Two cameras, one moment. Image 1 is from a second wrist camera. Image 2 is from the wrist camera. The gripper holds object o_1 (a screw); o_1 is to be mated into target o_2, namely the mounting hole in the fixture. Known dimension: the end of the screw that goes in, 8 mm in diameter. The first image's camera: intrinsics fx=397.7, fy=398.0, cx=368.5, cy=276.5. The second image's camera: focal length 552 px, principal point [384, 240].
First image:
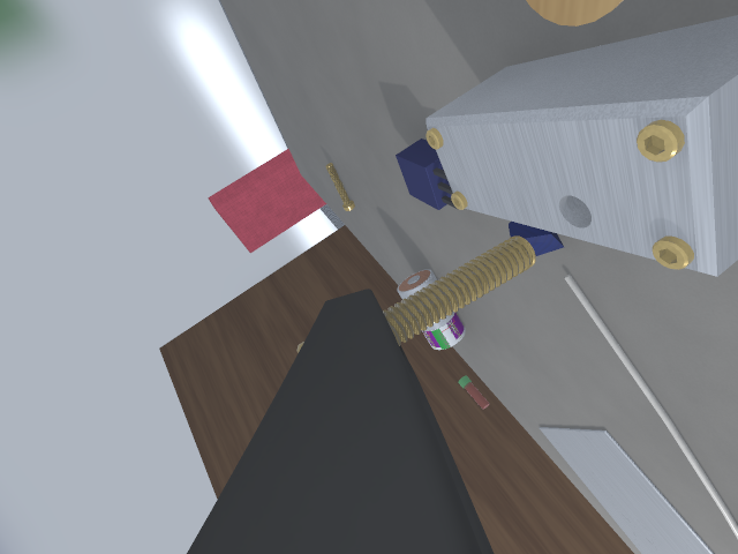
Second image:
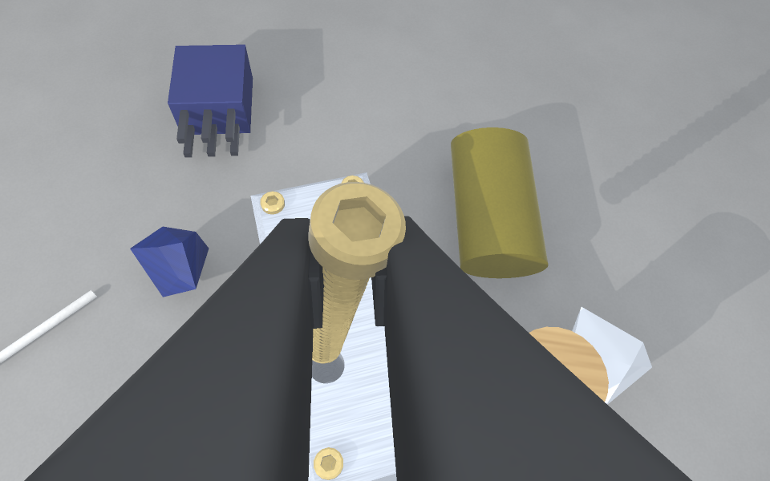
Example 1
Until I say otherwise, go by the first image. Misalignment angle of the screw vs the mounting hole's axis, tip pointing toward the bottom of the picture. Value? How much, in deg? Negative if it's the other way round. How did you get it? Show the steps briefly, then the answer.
Tip at [523, 250]
30 mm back along its center line: [410, 317]
If it were straight, that would be at [415, 330]
The difference has a component of 13.6 px toward the top of the picture
At about 4.93 px/mm, that's 13.6 / 4.93 = 2.8 mm
Its back end leans asin(2.8 / 30) = 5° that way, so its tip points toward the bottom of the picture
Final answer: 5
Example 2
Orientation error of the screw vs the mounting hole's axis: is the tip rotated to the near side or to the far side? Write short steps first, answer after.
If it were straight, the screw would be seen about 62° from end-on
It's seen about 56° from end-on
Its back end leans 62 - 56 = 6° to the near side, so its tip points to the far side
Final answer: Far side
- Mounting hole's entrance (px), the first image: [574, 212]
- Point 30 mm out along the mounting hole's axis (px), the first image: [472, 287]
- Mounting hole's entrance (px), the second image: [326, 365]
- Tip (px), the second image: [323, 345]
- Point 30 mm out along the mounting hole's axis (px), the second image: [319, 322]
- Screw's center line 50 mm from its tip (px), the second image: [356, 228]
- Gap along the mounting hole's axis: 15.7 mm
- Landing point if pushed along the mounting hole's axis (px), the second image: [326, 365]
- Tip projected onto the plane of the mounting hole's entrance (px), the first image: [575, 212]
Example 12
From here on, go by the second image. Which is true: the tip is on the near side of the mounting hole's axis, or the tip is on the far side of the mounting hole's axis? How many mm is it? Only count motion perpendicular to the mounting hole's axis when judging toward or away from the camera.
Near side, 0.2 mm
